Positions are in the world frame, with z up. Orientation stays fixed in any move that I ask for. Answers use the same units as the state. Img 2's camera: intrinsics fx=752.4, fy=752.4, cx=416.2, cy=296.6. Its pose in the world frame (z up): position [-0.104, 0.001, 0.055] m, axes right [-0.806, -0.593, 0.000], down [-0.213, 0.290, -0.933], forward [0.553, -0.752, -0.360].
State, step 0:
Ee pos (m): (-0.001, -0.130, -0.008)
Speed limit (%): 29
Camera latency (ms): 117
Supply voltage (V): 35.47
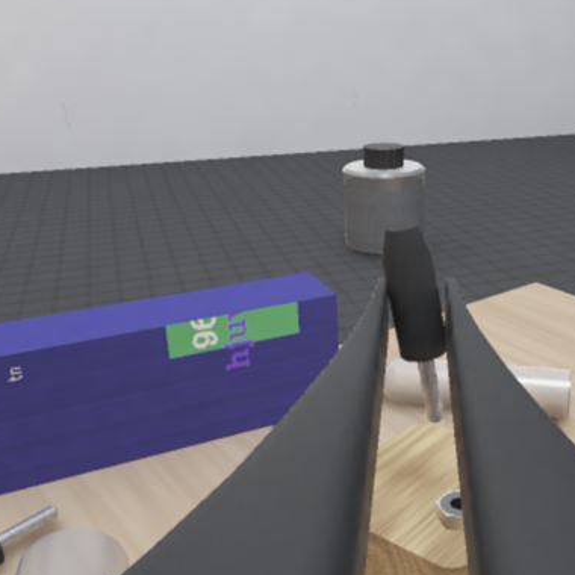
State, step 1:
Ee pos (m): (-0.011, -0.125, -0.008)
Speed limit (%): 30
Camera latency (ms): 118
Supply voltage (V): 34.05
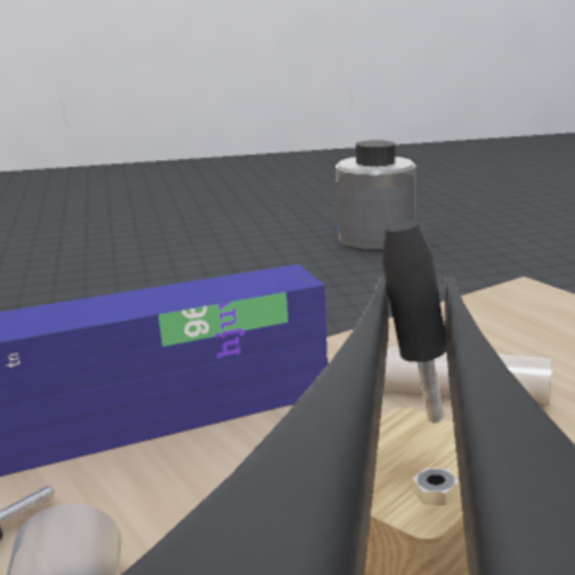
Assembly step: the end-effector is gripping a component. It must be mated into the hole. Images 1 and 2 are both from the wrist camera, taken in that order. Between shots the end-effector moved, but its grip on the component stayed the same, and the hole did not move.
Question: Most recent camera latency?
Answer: 118 ms
